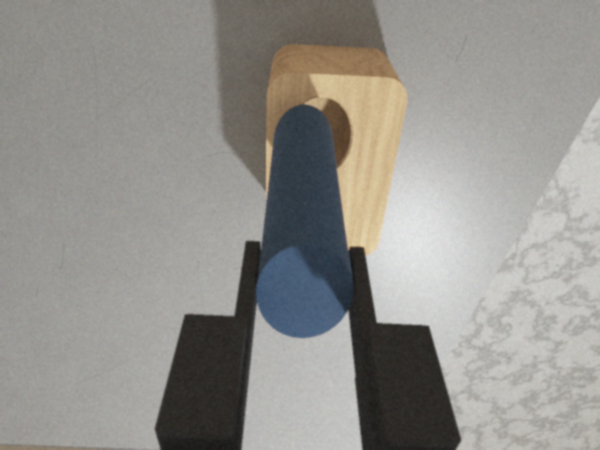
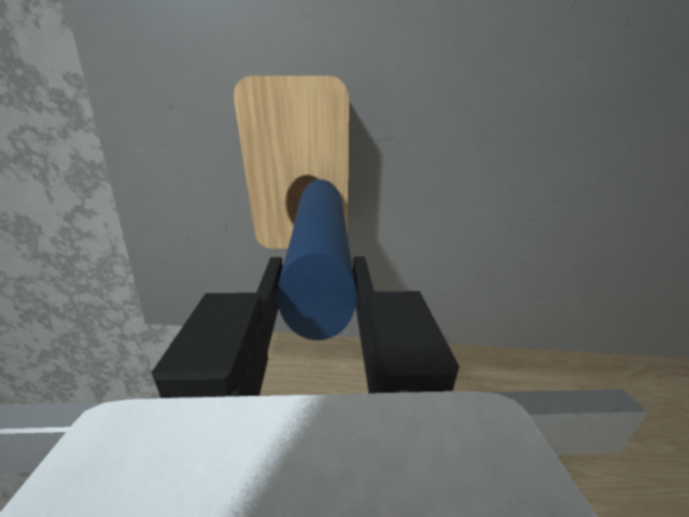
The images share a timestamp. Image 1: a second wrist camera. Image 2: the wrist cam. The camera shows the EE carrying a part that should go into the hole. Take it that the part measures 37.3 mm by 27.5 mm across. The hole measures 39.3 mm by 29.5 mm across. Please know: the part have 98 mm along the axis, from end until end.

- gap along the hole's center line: 0.5 cm
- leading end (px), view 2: (321, 208)
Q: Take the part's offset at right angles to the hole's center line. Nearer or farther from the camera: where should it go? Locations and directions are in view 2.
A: farther
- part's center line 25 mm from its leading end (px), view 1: (303, 169)
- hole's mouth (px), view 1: (319, 138)
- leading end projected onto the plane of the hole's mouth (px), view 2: (321, 205)
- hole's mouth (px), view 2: (309, 206)
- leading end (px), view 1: (302, 142)
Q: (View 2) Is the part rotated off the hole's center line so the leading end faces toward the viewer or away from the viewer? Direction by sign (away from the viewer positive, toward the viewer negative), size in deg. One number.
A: 0
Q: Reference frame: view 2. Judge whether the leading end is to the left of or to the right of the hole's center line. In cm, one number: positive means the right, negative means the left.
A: 0.8
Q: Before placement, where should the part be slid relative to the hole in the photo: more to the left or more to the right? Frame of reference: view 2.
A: It should be slid more to the left.
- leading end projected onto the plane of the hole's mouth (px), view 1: (302, 138)
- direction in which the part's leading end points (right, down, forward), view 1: [0.01, -0.59, 0.81]
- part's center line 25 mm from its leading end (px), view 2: (320, 223)
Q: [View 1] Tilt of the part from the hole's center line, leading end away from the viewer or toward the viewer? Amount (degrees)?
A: 0°
